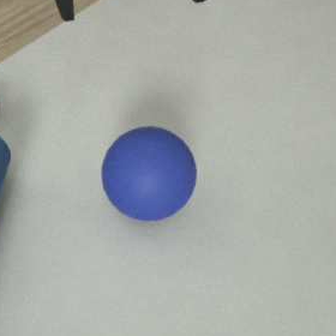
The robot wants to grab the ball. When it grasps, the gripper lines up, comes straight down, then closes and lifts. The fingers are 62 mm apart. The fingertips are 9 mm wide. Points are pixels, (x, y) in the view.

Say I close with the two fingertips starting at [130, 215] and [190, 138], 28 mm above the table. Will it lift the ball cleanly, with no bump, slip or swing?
Yes
